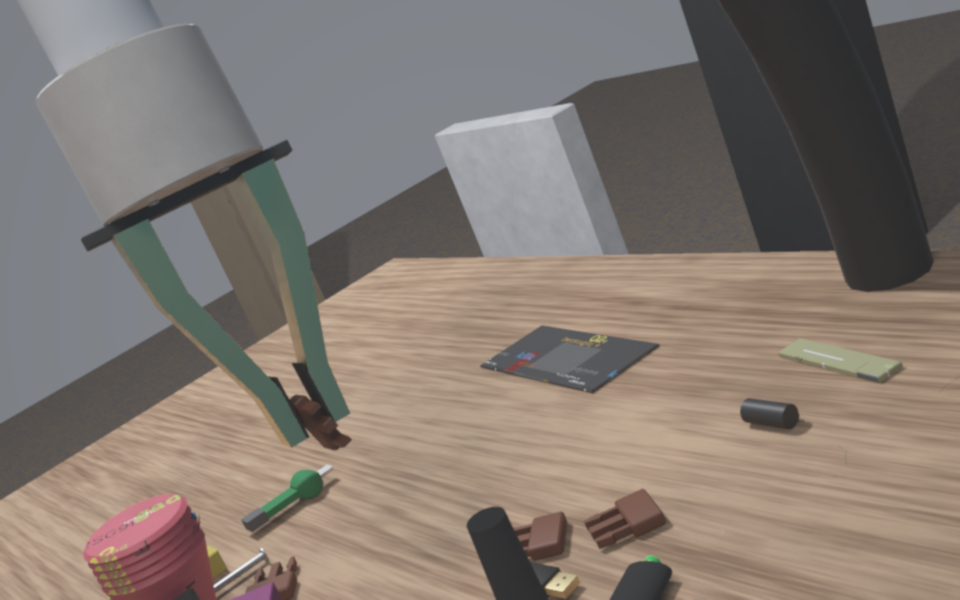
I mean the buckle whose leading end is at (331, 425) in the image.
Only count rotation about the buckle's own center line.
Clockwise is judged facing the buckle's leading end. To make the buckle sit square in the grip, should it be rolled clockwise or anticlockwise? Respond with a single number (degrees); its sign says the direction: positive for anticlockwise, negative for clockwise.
-15
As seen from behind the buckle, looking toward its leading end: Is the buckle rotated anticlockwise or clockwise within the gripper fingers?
clockwise
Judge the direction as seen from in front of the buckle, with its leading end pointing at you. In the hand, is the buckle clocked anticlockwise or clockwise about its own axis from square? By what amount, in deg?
anticlockwise, 15°
